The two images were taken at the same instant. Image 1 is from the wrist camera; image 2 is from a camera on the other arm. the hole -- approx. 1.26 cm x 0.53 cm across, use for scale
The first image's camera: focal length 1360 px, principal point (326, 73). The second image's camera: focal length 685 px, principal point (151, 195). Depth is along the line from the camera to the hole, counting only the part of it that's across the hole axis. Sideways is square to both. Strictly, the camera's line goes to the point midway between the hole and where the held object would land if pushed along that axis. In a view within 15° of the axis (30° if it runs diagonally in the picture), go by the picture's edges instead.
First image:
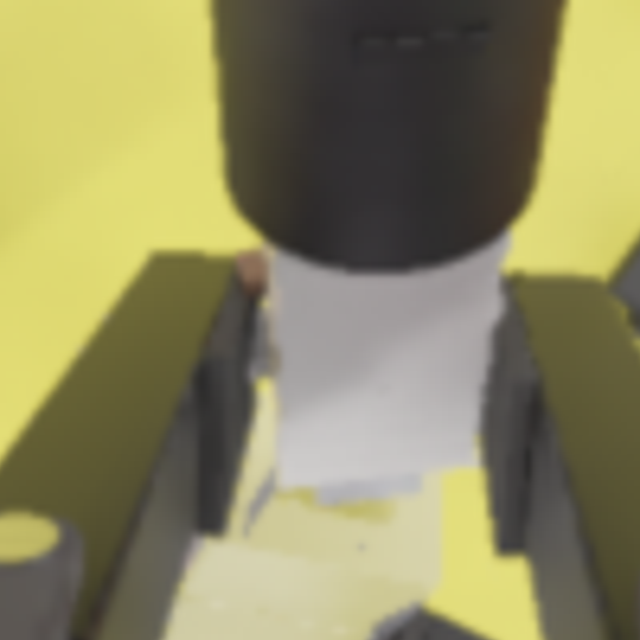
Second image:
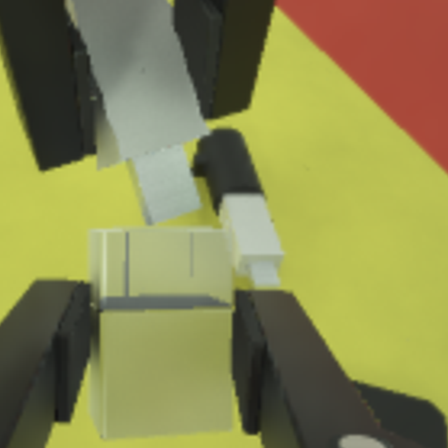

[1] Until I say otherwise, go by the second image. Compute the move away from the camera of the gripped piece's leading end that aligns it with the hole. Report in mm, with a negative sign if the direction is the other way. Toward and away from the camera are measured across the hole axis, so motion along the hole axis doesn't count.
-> -0.2
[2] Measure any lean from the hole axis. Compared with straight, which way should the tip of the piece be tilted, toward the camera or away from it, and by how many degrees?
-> Toward the camera, 3°
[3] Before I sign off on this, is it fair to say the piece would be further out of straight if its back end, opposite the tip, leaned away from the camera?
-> No
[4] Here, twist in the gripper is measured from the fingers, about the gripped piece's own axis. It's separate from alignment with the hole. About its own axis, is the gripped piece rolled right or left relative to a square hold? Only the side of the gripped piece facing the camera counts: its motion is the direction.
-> Right
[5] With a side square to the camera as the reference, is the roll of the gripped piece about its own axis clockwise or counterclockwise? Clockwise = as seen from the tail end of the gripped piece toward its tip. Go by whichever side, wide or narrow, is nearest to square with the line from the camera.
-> Counterclockwise
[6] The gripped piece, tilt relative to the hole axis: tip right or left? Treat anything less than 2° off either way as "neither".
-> Right
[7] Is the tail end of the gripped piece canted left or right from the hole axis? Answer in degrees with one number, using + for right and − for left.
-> -18
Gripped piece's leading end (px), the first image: (366, 484)
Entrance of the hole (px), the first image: (333, 484)
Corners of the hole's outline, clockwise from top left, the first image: (279, 449), (389, 474), (387, 519), (275, 495)
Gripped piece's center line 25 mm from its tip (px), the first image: (372, 348)
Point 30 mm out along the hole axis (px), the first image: (434, 339)
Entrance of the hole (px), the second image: (158, 229)
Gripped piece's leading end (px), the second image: (174, 216)
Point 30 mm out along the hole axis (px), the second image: (158, 75)
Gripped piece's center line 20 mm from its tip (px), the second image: (142, 118)
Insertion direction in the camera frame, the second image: [0.00, 1.00, -0.01]
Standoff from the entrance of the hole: 2.5 mm
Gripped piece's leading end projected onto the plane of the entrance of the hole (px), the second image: (174, 229)
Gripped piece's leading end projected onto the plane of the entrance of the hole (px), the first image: (359, 495)
